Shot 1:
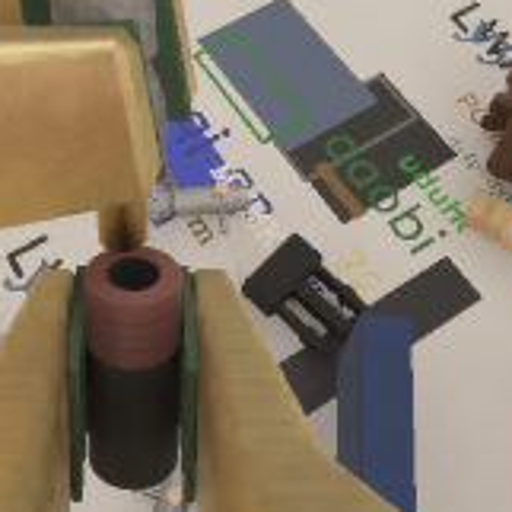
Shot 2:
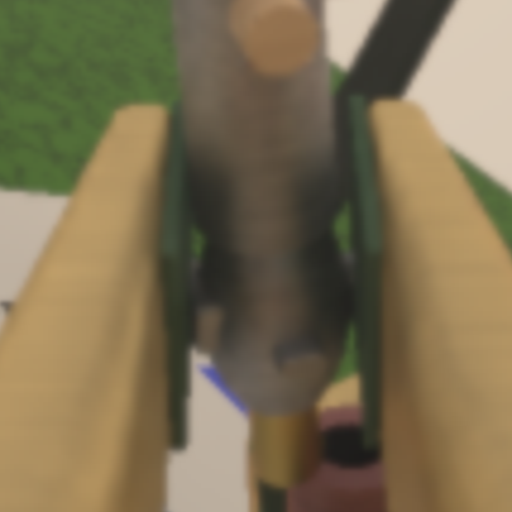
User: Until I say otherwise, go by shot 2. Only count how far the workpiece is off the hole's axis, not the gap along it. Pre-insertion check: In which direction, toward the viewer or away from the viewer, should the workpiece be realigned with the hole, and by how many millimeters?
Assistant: Away from the viewer, 3 mm

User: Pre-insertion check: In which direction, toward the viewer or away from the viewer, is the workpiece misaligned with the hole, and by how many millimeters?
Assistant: Toward the viewer, 3 mm

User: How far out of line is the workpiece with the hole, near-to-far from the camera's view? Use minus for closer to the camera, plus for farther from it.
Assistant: -3 mm

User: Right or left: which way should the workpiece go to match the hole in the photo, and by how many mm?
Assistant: Right, 5 mm

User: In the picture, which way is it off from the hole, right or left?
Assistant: left

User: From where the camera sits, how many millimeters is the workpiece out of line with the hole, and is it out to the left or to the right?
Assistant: 5 mm, to the left

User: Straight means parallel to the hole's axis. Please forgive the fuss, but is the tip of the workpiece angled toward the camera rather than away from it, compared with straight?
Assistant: No

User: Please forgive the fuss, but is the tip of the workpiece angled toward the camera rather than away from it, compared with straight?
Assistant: No

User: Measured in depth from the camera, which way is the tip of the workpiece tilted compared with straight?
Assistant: Away from the camera

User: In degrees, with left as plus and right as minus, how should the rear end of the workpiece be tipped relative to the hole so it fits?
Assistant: -3°

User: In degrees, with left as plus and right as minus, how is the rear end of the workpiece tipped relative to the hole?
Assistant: +3°

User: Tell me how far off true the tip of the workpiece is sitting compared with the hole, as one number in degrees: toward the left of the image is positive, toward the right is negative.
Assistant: -3°
